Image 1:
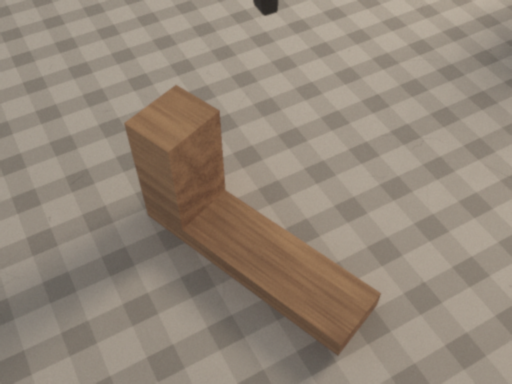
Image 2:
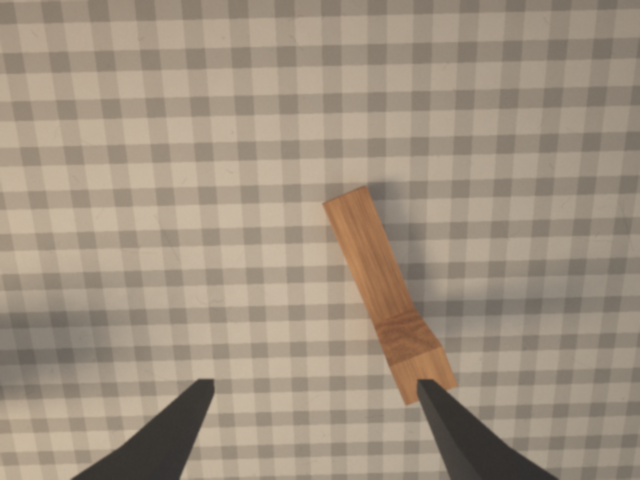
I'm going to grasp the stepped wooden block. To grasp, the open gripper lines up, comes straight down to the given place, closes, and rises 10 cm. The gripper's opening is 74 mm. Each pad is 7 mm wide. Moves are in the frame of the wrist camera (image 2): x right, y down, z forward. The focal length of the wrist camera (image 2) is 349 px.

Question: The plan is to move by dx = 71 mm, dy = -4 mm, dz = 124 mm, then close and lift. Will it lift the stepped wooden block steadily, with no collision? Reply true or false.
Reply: false

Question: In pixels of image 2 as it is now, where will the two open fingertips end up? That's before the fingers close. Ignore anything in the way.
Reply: (364, 307) and (466, 307)

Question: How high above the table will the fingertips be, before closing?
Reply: 26 mm

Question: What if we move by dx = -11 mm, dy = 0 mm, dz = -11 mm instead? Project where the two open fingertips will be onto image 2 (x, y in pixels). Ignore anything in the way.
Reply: (171, 399) and (393, 399)

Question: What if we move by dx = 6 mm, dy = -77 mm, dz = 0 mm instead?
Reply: (229, 175) and (431, 176)

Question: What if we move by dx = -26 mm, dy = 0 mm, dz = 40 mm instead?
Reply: (185, 350) and (340, 350)
